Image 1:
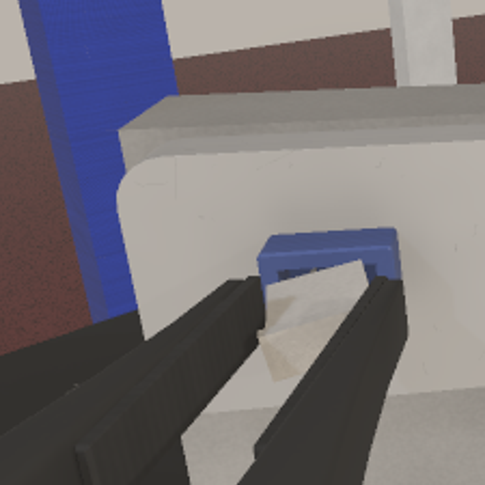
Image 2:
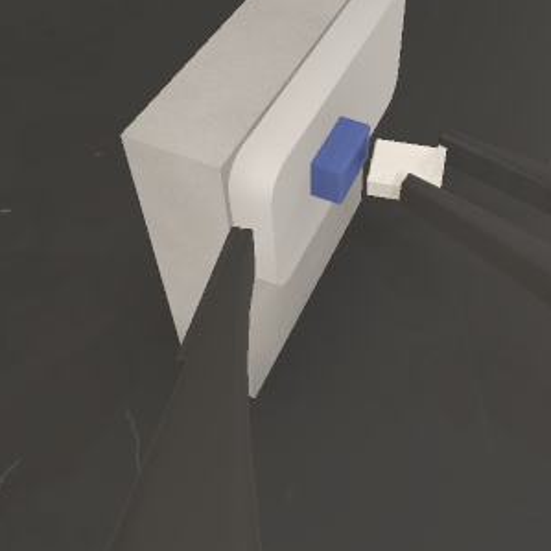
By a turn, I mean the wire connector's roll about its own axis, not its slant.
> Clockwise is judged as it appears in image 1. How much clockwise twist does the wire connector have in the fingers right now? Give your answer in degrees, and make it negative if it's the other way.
-9

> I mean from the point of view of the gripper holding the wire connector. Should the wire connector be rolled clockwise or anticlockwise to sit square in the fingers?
clockwise
